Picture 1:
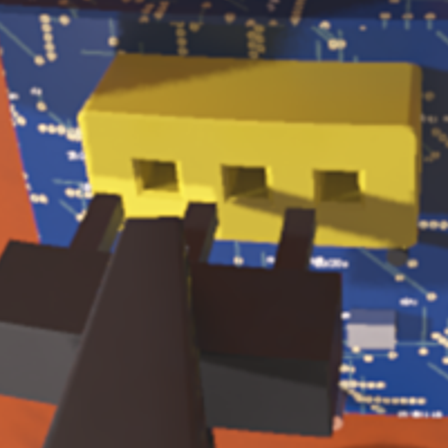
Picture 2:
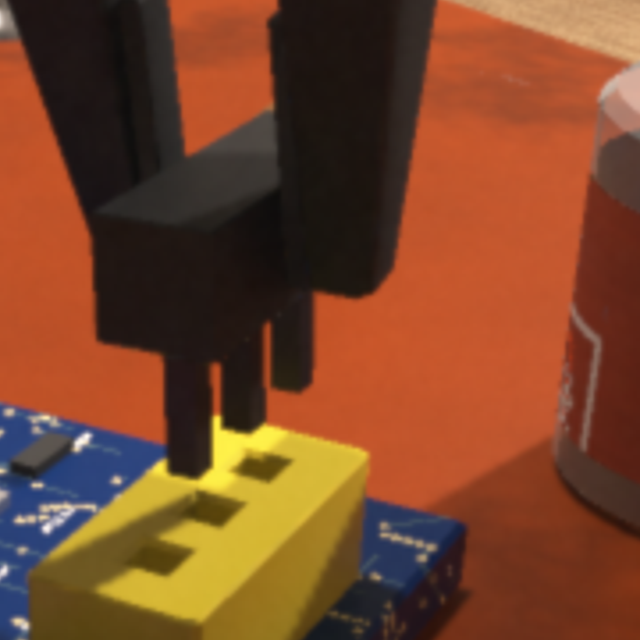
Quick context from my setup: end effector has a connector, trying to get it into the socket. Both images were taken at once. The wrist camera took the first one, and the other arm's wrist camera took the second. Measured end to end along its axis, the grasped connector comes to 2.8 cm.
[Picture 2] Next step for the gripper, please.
Swing the connector's rear end 3° to the right, pivoting on its leading end. Shift the connector 3.5 mm to the left and 2.4 mm nearer to the camera. Then guide it straight in.
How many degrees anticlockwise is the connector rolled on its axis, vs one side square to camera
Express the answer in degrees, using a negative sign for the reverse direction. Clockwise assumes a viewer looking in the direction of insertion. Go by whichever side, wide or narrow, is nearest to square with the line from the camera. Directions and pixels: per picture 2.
-27
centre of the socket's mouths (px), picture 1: (247, 185)
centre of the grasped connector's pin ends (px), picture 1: (203, 211)
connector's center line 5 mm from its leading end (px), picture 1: (195, 238)
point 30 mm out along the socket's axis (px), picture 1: (197, 347)
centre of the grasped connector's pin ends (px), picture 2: (243, 426)
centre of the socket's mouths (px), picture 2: (207, 508)
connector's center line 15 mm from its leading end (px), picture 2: (242, 292)
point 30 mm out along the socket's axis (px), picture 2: (216, 242)
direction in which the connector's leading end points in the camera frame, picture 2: [0.01, 0.84, 0.54]
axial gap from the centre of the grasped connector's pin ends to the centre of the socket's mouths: 8.8 mm
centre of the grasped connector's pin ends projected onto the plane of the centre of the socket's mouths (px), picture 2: (240, 499)
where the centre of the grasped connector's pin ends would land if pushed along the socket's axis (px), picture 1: (218, 171)
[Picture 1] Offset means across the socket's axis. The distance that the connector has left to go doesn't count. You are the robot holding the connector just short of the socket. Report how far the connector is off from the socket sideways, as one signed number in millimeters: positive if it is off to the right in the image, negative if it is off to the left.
-4.1 mm
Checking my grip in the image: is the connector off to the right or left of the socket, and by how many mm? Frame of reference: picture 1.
Left, 4.1 mm
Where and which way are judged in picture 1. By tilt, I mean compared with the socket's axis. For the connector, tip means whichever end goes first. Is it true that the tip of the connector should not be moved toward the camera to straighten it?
Yes
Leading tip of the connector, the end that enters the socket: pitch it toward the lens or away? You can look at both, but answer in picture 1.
Away
